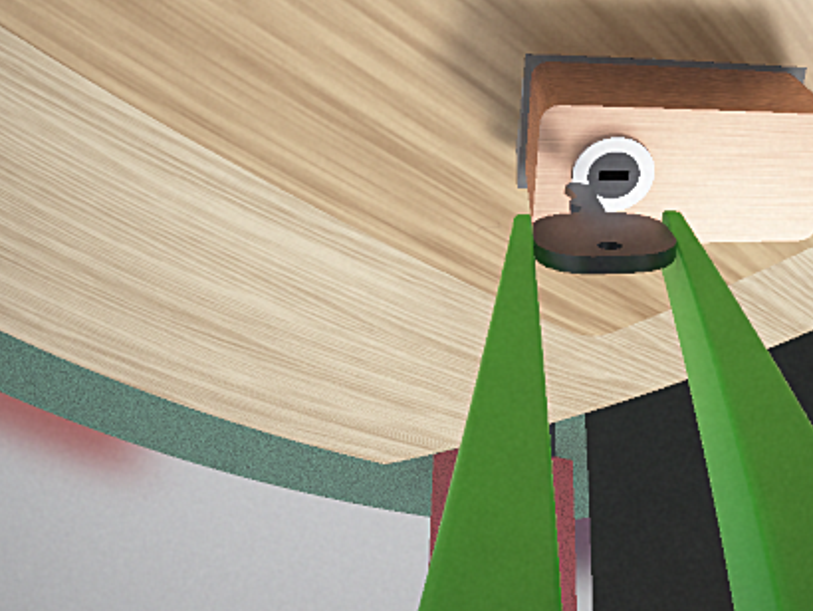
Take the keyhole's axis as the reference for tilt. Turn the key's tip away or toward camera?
toward

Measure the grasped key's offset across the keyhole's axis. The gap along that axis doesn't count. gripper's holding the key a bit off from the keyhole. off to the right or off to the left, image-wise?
to the left

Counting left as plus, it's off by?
9 mm

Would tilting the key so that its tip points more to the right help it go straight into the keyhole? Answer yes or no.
yes

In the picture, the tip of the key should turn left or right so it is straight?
right
